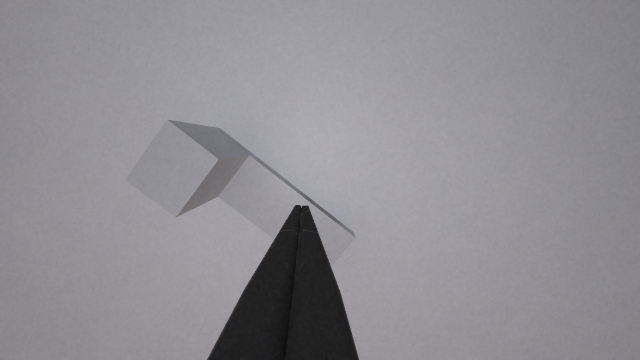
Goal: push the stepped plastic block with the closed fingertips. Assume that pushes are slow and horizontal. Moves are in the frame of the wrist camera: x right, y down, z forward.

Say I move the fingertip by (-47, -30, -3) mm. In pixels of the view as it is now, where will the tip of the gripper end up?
(208, 157)

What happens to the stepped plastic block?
It slides, and turns counterclockwise by about 10° (seen from above).

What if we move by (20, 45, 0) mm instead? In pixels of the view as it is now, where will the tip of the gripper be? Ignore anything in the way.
(341, 303)
